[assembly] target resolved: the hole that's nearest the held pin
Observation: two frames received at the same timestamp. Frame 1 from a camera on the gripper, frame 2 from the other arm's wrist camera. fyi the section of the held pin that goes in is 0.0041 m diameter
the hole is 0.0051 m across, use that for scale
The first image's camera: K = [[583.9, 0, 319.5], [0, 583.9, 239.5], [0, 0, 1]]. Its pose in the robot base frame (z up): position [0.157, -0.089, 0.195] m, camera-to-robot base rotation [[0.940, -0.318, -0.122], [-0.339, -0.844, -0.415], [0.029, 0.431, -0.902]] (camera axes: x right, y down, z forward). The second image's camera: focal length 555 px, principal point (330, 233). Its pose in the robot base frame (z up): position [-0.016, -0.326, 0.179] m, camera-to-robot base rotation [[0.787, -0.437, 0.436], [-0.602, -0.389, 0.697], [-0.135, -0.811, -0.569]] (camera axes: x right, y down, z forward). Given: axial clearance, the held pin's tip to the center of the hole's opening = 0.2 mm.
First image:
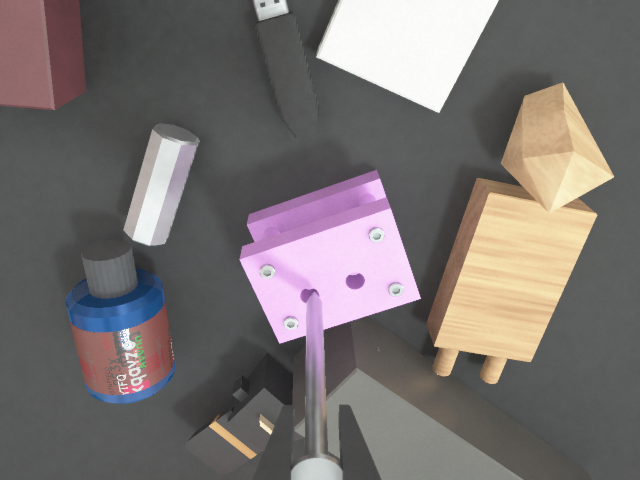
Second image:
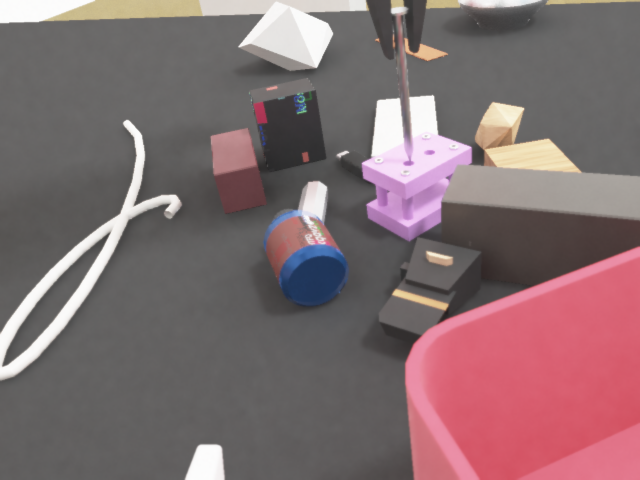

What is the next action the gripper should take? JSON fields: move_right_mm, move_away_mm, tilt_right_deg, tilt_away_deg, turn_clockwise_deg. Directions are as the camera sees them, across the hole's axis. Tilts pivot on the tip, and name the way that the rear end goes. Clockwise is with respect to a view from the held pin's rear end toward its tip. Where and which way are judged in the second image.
{"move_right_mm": -0.7, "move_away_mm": -1.5, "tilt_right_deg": 1, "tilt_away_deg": -2, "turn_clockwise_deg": 0}

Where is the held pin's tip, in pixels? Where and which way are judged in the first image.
(314, 292)

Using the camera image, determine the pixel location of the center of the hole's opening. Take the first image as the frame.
(309, 295)

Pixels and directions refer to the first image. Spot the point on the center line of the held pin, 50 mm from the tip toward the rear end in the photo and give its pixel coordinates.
(315, 421)

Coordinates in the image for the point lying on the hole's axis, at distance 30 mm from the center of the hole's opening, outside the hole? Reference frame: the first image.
(311, 366)

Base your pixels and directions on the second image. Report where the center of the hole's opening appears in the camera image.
(408, 163)

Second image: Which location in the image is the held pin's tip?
(410, 161)

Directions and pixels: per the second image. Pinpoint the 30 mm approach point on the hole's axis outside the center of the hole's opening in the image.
(404, 98)

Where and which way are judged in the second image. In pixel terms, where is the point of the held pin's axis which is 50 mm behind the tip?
(400, 47)

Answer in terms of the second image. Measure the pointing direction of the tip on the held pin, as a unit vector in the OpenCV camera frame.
[0.16, 0.82, 0.54]

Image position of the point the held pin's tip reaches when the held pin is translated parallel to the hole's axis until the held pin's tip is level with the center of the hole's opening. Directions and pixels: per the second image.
(410, 161)

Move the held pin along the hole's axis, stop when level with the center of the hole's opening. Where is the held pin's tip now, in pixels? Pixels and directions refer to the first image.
(314, 292)
